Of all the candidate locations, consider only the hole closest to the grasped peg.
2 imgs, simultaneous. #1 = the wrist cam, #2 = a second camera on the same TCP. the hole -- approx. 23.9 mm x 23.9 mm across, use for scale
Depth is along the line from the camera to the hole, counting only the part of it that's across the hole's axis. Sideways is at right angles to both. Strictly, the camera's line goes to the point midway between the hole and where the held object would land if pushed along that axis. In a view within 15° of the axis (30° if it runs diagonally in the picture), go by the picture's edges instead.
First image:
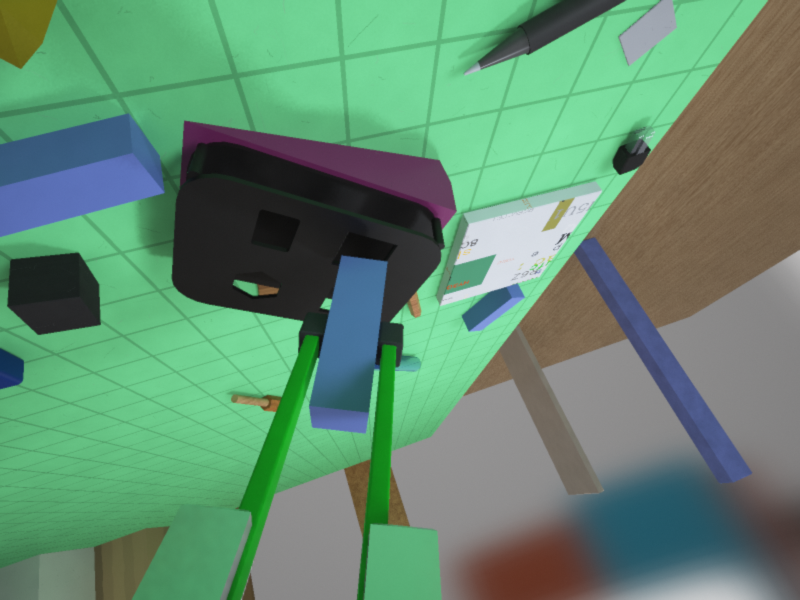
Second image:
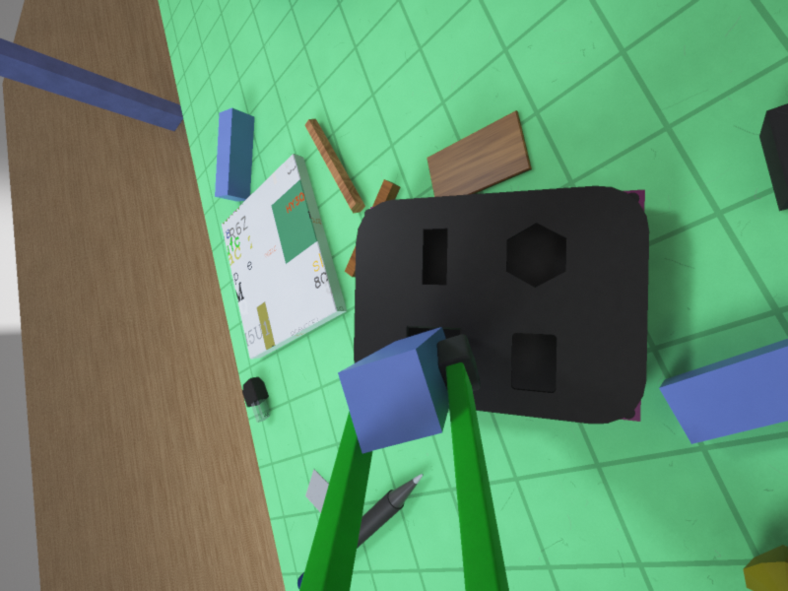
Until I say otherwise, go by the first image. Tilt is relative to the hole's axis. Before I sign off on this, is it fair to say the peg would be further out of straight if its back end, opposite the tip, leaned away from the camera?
No
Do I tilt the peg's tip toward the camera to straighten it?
Yes.
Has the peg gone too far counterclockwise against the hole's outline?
Yes
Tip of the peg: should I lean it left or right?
Left.
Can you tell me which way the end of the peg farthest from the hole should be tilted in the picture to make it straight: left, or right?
Right
